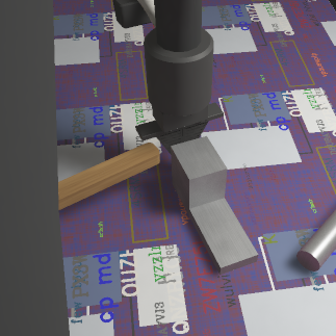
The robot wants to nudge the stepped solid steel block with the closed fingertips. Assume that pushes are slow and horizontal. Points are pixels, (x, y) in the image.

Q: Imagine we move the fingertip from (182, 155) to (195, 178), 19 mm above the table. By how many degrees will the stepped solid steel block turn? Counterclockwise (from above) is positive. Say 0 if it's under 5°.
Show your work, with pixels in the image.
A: In the image, it goes mostly down.
The center of mass is at (204, 191).
The push's line passes through the center of mass.
Pushing down, through the center of mass, slides it with almost no turn.
Answer: 0
